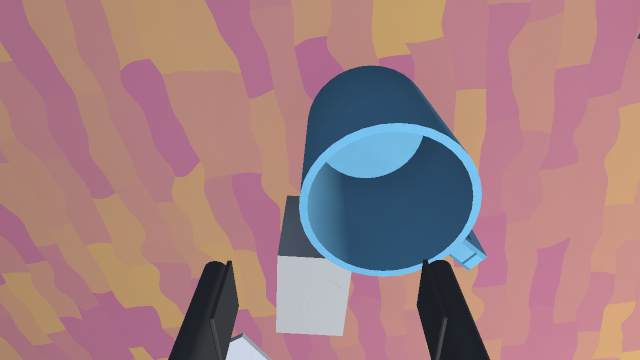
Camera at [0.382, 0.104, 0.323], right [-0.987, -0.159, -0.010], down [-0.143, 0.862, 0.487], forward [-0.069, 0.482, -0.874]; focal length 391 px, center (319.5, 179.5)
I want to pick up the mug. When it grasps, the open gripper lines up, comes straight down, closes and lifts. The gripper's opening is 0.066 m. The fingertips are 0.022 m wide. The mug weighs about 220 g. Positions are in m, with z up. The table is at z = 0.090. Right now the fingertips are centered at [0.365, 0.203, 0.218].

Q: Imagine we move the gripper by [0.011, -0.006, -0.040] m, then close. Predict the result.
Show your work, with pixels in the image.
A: Open fingertips: [229, 205] and [379, 204]
Their height above the table: 0.088 m
Way in: clear.
The fingers overlap it by 0.006 m from their tips.
Width at the pads: 0.005 m
Once gripped, the pads press on it about 5° from head-on.
Weight: about 220 g
Center of mass: [383, 161], 0.041 m horizontally from the middle of where it's gripped
The pads can hold that.
Answer: It's held firmly, and lifts cleanly.
